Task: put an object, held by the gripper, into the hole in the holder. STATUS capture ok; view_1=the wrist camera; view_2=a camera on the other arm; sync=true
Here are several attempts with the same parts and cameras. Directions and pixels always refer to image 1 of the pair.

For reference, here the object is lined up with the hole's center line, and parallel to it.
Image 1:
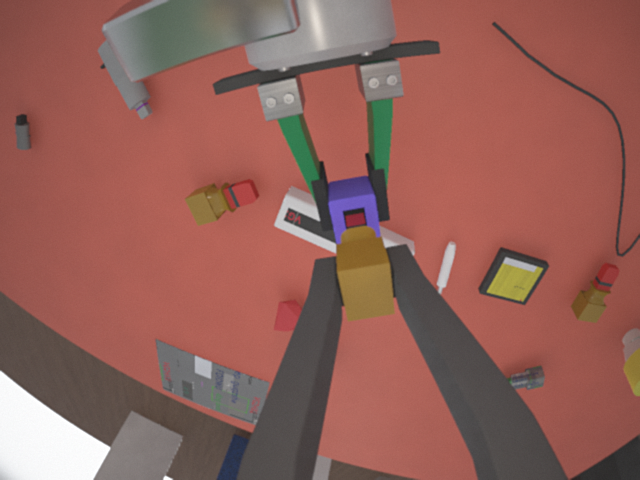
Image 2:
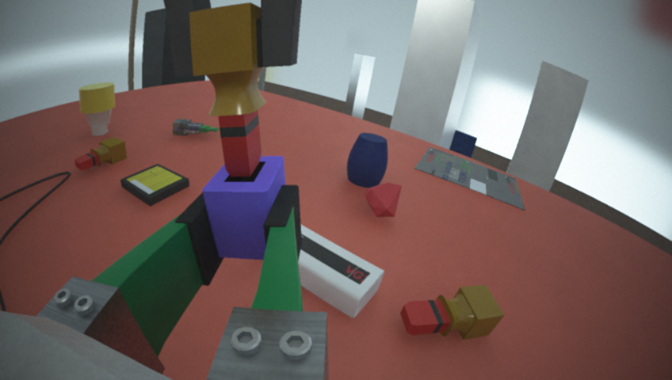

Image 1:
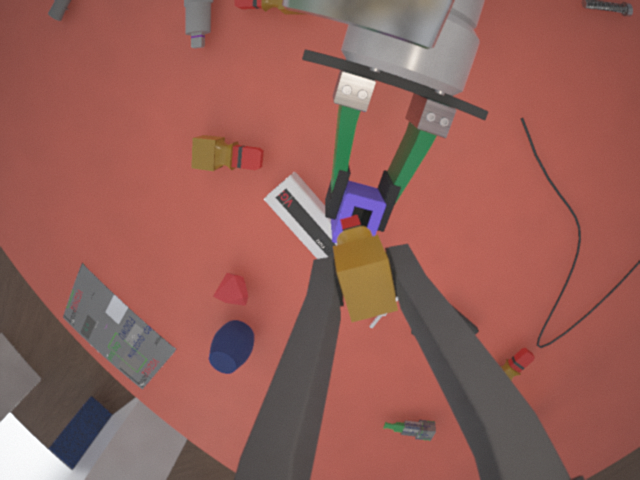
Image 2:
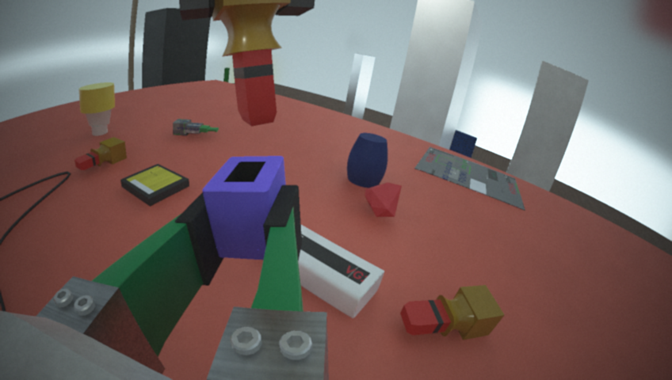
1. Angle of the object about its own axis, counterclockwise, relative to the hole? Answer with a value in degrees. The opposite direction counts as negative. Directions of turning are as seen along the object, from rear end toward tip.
30
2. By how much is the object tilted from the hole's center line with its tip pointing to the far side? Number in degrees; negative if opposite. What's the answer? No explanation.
-2
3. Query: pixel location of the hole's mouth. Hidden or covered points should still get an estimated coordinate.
(358, 223)
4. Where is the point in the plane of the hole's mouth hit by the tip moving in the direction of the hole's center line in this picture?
(348, 214)
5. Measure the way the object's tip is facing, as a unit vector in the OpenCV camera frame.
[-0.04, -0.46, 0.89]

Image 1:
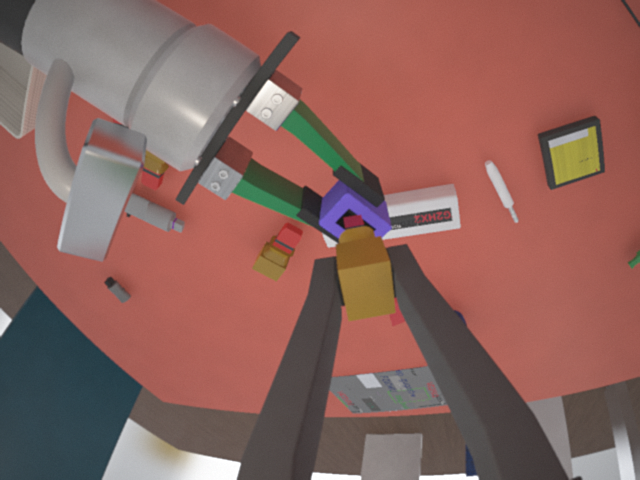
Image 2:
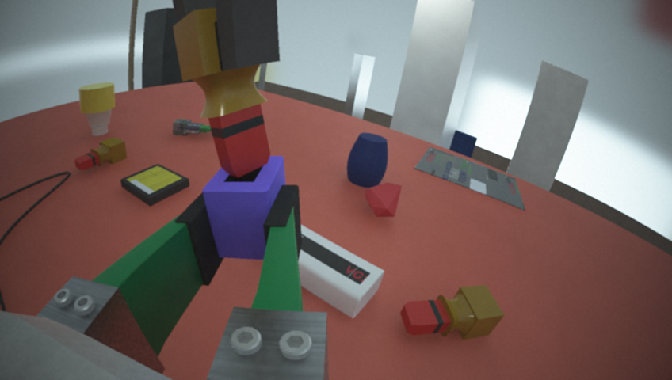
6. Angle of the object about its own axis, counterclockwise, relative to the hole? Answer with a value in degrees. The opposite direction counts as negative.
-40
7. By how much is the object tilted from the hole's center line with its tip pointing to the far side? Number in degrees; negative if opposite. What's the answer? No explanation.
5
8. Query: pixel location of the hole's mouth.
(355, 225)
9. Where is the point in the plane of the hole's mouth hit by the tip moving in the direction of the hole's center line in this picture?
(354, 226)
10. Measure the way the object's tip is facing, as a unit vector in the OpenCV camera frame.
[-0.01, -0.47, 0.88]

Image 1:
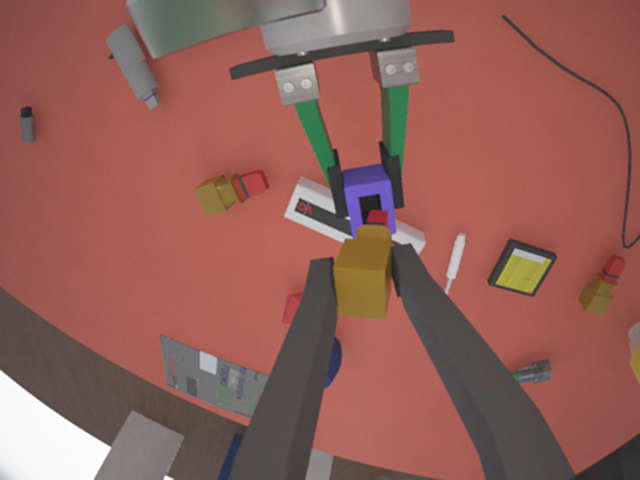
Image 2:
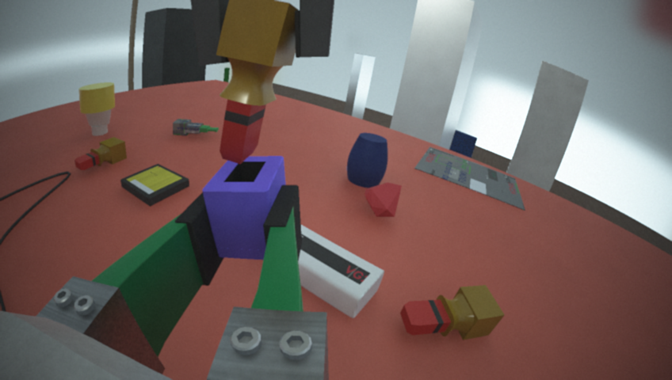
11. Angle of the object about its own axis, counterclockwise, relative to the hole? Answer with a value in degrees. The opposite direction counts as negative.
-5
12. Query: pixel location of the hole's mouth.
(371, 212)
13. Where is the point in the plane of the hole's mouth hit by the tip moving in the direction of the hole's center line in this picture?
(379, 217)
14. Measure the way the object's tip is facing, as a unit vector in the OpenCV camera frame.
[0.28, -0.54, 0.80]

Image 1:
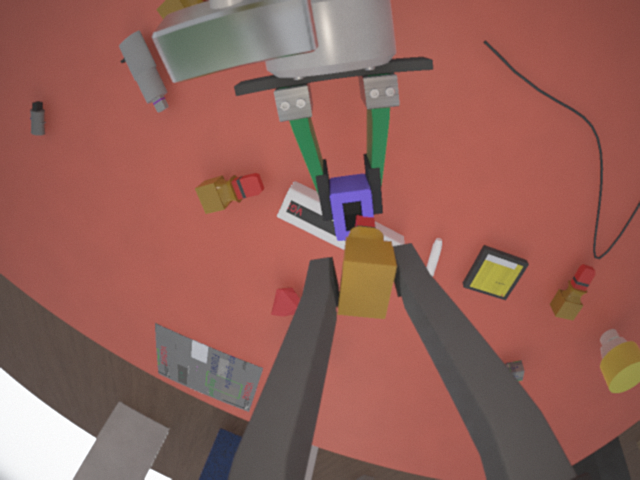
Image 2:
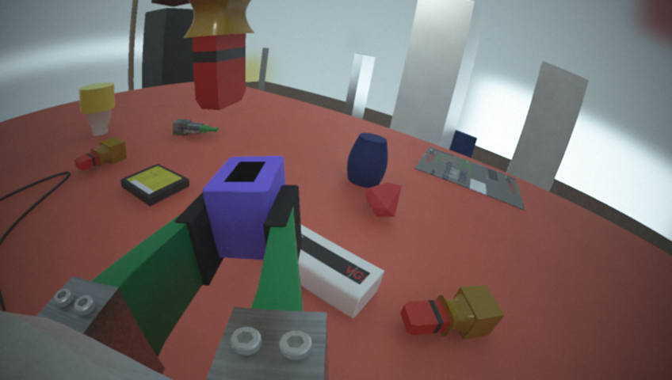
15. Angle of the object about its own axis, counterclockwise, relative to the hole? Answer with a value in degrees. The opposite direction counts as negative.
-13
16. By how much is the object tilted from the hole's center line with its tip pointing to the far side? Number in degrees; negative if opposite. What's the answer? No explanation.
3
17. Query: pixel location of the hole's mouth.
(353, 216)
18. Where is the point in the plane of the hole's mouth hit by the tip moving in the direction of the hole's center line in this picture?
(359, 207)
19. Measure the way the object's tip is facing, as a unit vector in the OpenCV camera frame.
[0.09, -0.45, 0.89]
